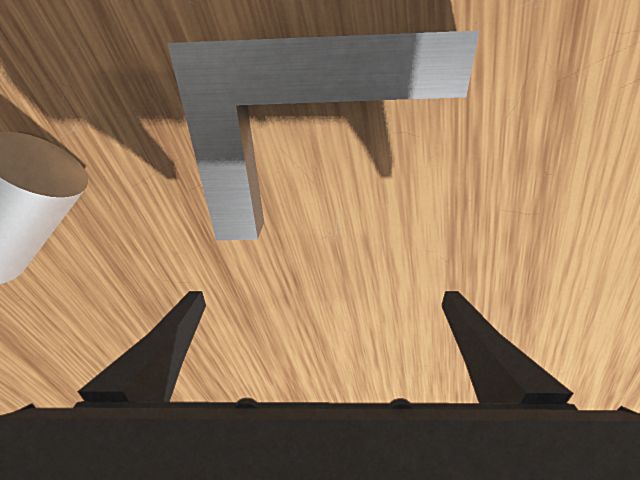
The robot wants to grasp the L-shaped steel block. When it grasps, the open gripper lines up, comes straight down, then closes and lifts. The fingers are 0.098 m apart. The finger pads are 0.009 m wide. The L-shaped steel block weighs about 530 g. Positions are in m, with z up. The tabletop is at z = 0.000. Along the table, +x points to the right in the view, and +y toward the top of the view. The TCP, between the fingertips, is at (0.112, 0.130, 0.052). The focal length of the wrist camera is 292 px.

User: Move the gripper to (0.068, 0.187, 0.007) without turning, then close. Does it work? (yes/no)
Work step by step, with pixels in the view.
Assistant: Open fingertips: (117, 133) and (335, 132)
Their height above the table: 0.007 m
Way in: clear.
The fingers overlap it by 0.012 m from their tips.
Width at the pads: 0.020 m
Once gripped, the pads press on it head-on.
Weight: about 530 g
Center of mass: (285, 112), 0.030 m horizontally from the middle of where it's gripped
The pads can hold that.
Answer: yes
